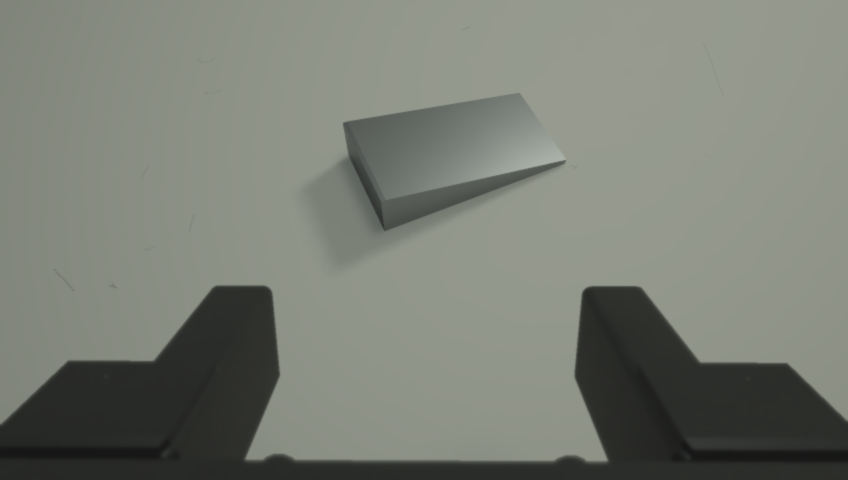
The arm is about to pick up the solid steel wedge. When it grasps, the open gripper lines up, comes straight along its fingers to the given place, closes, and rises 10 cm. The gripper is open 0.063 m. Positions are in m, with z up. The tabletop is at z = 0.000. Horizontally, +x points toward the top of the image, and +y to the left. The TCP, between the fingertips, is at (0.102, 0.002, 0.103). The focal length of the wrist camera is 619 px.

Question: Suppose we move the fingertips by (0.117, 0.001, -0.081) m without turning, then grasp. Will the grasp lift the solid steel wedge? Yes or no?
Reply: No

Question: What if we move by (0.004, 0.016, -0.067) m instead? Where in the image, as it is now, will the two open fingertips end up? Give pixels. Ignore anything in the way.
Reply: (272, 400) and (477, 401)

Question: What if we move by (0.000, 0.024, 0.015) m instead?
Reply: (133, 304) and (463, 305)

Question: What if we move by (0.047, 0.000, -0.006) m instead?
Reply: (304, 170) and (548, 170)

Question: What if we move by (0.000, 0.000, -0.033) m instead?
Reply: (305, 381) and (549, 382)

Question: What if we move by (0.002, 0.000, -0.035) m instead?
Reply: (306, 375) and (548, 375)

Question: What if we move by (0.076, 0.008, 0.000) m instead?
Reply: (280, 71) and (511, 70)

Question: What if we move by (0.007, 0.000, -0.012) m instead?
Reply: (292, 322) and (562, 323)
